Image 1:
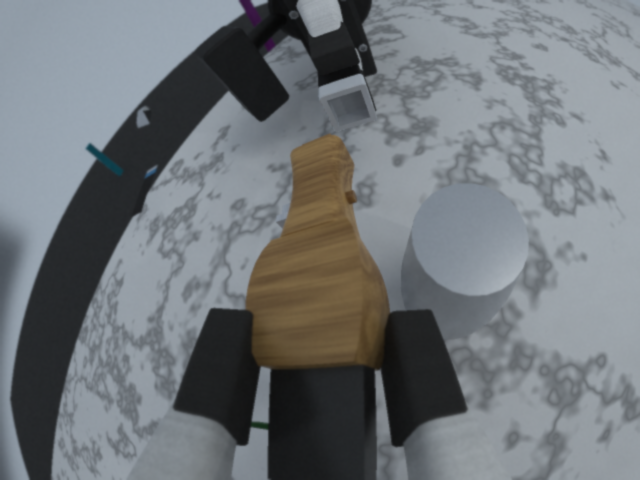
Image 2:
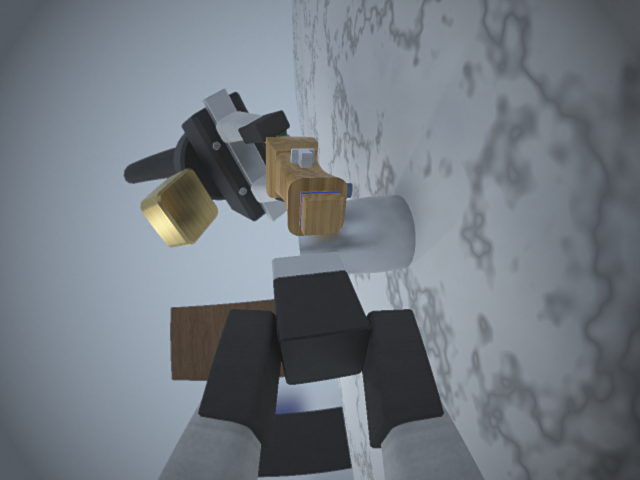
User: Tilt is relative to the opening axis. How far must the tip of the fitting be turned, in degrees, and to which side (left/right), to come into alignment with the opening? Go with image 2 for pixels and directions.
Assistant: 4 degrees, left

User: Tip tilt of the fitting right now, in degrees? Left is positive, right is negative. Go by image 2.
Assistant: -4°

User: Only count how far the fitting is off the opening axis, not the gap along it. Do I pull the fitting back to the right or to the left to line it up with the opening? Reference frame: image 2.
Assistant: left

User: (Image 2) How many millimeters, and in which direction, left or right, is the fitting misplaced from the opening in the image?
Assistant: 9.1 mm, right

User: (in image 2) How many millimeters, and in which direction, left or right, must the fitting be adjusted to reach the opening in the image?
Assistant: 9.1 mm, left

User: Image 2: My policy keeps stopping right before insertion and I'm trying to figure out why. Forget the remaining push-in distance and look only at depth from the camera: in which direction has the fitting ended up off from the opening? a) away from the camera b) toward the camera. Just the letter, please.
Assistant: b

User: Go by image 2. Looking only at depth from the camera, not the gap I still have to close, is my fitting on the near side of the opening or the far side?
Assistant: It's on the near side.

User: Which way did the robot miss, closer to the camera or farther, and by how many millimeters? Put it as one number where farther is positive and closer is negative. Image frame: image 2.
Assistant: -10.5 mm
